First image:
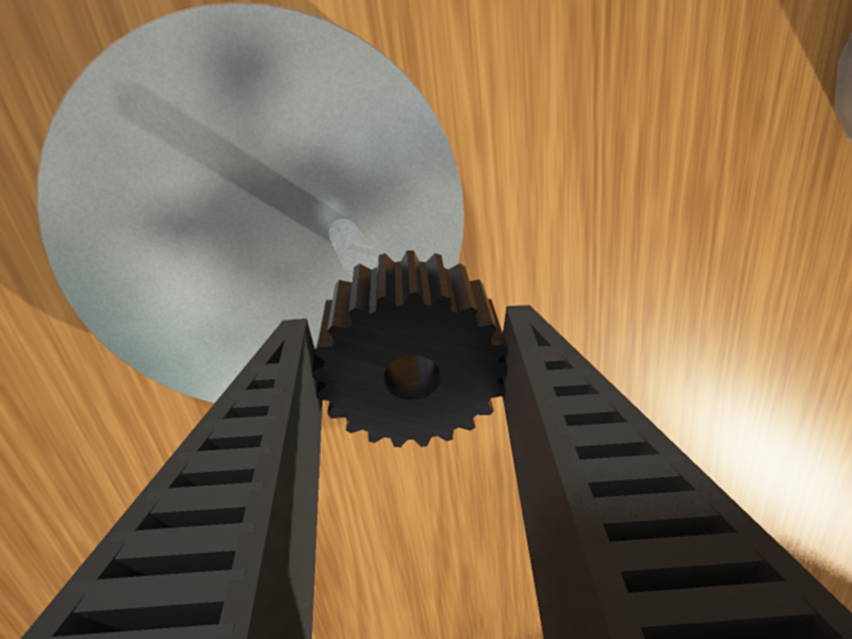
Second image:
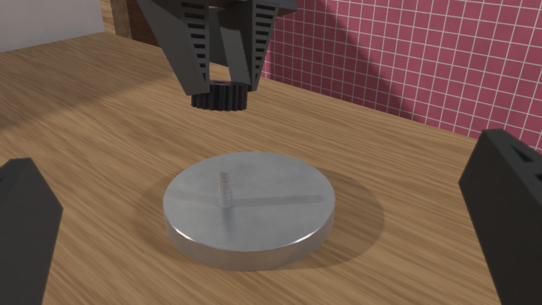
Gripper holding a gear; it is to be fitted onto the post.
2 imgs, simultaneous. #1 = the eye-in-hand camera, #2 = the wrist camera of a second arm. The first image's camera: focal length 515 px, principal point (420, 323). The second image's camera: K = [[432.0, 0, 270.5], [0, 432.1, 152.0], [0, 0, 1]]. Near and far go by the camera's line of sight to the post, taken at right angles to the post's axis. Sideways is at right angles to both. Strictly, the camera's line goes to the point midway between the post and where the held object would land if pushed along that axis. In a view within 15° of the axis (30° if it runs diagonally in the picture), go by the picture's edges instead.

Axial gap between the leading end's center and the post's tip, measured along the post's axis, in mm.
38.4 mm
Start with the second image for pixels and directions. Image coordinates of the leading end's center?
(219, 106)
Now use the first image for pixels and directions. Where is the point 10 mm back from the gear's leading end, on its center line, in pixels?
(411, 366)
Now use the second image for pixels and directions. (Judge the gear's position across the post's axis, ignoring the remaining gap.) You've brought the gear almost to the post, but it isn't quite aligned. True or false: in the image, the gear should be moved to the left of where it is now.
False
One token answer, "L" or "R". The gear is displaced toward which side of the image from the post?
L
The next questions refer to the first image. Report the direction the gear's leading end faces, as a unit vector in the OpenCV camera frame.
[-0.06, -0.55, 0.83]
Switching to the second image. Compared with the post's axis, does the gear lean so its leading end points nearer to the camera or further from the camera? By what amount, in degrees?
nearer, 15°
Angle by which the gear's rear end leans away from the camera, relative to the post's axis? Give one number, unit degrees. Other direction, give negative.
15
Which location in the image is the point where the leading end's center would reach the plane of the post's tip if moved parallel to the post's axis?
(222, 169)
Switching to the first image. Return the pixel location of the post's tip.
(359, 260)
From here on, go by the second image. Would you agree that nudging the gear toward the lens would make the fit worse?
Yes
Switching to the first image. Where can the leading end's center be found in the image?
(409, 329)
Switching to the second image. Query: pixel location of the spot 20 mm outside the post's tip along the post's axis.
(222, 137)
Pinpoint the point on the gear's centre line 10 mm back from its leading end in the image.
(220, 87)
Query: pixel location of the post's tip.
(224, 168)
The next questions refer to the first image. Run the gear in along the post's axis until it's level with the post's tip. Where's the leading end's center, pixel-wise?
(364, 259)
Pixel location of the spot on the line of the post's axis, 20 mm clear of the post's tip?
(378, 291)
